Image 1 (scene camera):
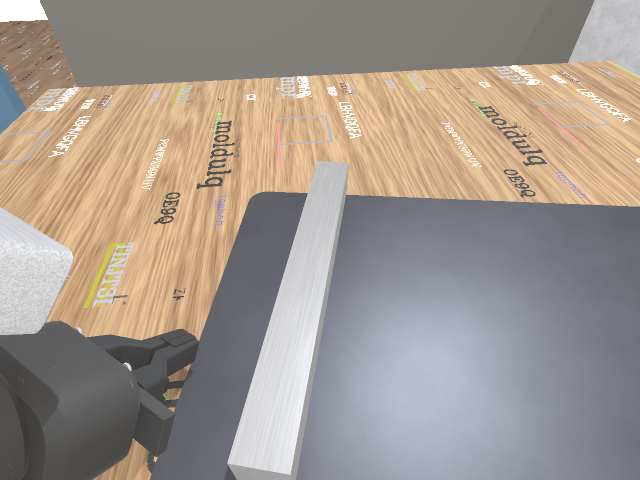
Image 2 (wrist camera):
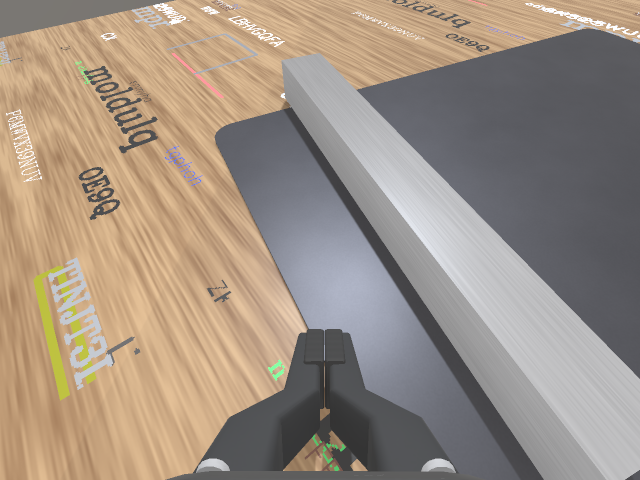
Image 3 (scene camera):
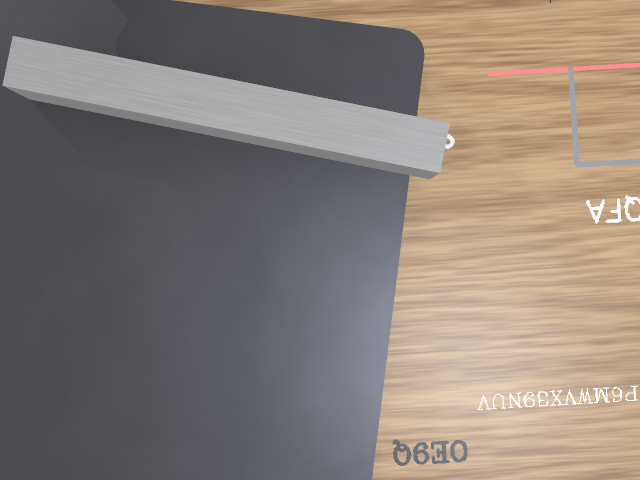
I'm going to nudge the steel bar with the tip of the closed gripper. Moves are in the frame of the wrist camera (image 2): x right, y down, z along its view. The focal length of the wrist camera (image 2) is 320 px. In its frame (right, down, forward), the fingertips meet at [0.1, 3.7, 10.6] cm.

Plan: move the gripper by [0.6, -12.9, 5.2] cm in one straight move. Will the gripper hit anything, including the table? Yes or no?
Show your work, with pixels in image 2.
Path of the gripper's tip: [324, 351] to [334, 53]
Height above the table: 1.4 cm to 5.3 cm
Nothing is in the way.
Answer: No

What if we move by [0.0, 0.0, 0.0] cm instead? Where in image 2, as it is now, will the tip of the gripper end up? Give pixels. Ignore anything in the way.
[324, 351]

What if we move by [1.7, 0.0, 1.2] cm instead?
[371, 340]

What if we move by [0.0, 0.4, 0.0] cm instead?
[324, 362]

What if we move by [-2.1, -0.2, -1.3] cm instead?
[251, 358]
